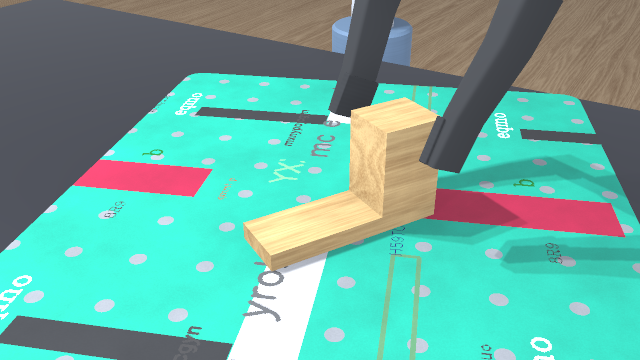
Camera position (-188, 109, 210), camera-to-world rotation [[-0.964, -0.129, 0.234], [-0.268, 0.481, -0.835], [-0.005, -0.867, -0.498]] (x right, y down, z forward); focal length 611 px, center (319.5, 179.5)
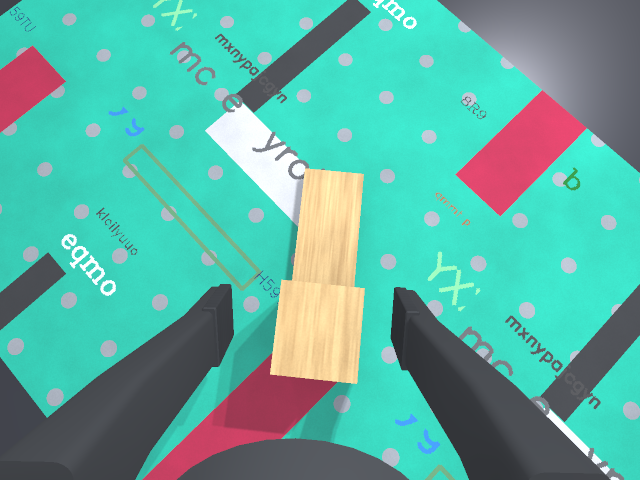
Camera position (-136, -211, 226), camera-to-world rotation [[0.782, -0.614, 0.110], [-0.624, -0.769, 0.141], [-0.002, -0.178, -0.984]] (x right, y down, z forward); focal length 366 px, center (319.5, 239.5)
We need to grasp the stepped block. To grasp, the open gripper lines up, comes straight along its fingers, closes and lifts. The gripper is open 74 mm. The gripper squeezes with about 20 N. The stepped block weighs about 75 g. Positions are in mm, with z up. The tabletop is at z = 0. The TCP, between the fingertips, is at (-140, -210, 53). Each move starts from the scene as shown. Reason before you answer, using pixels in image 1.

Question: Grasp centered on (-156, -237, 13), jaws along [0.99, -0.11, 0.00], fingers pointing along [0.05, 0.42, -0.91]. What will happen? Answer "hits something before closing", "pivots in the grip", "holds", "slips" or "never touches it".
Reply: Open fingertips: (361, 169) and (473, 190)
Their height above the table: 13 mm
Way in: clear.
The fingers overlap it by 39 mm from their tips.
They meet a corner or a slope.
That's too steep for friction to hold.
Answer: slips

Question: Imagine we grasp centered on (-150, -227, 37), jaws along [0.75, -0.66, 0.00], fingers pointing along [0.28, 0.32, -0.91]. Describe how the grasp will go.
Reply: Open fingertips: (370, 130) and (449, 176)
Their height above the table: 37 mm
Way in: clear.
The fingers overlap it by 30 mm from their tips.
Width at the pads: 37 mm
Once gripped, the pads press on it head-on.
Weight: about 75 g
Center of mass: (375, 178)
The pads can hold that.
Answer: It's held firmly, and lifts cleanly.
